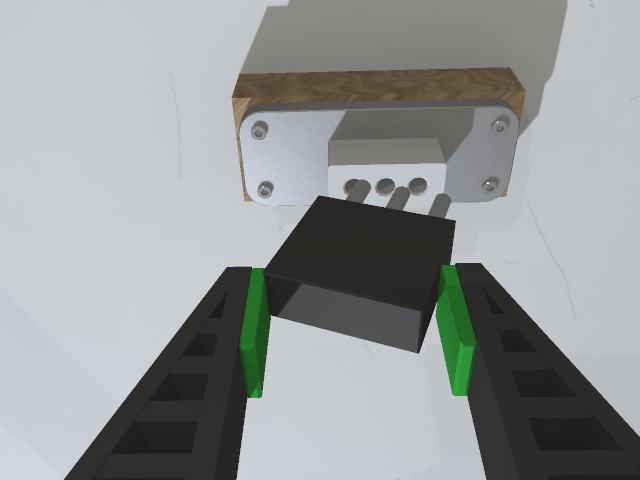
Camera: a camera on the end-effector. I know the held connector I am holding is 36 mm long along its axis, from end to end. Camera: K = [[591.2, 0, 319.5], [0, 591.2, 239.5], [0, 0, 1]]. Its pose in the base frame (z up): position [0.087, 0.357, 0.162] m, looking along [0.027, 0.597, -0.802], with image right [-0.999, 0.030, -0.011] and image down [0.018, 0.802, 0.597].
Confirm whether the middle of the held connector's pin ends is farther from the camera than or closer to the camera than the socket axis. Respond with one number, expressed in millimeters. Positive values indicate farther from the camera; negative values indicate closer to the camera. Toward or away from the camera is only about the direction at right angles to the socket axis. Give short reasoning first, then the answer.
Tip at (402, 193), socket at (386, 187)
Gap along the axis ≈ 27.6 mm
Pushed straight in, it lands at (390, 130)
Its miss has a component of 55.2 px closer to the camera
Scale that way ≈ 3.63 px/mm
Offset = 55.2 / 3.63 = 15.2 mm
Answer: -15.2
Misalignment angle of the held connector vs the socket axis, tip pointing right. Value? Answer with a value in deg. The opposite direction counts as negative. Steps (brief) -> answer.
Tip at (402, 193)
30 mm back along its center line: (352, 287)
If it were straight, that would be at (421, 296)
The difference has a component of 66.7 px left
At about 6.39 px/mm, that's 66.7 / 6.39 = 10.4 mm
Its rear end leans asin(10.4 / 30) = 20° that way, so its tip points right
Answer: 20
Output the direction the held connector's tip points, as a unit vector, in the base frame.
[-0.36, 0.01, -0.93]
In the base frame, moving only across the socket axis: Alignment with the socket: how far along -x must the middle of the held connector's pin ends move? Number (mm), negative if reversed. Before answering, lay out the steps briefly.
Move right ≈ -3.3 mm, along [-0.98, -0.18, 0.00]
Move farther from the camera ≈ 15.2 mm, along [-0.18, 0.98, 0.00]
x: -3.3 × -0.98 + 15.2 × -0.18 = 0.5 mm
Answer: -0.5
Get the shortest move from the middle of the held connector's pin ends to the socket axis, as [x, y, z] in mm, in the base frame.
[0.4, 15.6, 0.0]
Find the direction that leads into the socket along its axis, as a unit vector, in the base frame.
[0.00, 0.00, -1.00]
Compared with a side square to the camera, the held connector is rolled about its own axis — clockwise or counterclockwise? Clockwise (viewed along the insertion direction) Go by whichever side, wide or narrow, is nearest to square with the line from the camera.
counterclockwise
